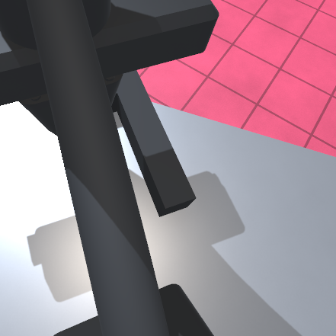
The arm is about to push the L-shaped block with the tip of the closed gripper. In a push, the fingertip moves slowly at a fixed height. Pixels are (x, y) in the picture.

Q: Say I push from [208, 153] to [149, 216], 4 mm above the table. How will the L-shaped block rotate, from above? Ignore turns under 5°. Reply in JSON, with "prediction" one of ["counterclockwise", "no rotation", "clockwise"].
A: {"prediction": "clockwise"}
